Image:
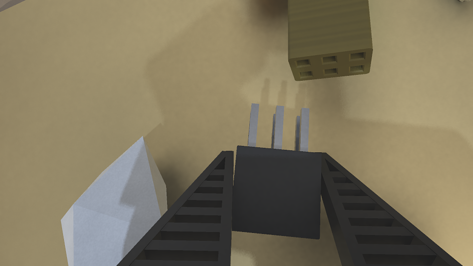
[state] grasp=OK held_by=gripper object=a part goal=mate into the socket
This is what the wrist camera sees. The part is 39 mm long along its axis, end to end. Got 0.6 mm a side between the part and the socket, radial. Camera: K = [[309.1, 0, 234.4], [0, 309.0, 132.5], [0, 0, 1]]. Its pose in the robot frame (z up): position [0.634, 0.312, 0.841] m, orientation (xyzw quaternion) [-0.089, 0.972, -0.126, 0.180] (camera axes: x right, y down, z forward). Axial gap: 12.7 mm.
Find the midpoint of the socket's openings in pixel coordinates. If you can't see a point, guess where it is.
x=329, y=66

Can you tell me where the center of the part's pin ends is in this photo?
x=278, y=111

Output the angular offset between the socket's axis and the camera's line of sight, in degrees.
62°

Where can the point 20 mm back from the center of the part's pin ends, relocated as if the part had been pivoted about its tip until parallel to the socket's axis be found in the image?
x=278, y=170

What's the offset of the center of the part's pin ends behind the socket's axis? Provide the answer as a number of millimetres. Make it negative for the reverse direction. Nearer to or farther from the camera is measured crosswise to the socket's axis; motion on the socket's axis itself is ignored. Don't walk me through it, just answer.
5.0

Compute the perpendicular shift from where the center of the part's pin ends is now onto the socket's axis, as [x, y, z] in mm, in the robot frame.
[-16.9, -3.2, 3.0]

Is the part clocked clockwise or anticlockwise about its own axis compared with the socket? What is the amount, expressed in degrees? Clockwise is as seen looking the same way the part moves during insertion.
Clockwise, 19°

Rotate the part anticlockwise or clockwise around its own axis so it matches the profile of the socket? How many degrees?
Anticlockwise, 19°

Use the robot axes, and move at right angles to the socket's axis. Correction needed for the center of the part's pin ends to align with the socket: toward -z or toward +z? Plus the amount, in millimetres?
+z, 3.0 mm

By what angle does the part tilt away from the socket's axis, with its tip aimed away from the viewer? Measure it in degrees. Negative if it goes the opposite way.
0

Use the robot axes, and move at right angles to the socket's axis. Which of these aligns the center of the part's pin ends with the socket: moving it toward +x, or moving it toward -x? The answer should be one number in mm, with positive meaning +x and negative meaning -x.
-16.9

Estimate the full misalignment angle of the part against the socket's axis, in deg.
3°

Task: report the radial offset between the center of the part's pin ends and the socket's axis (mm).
17.4 mm
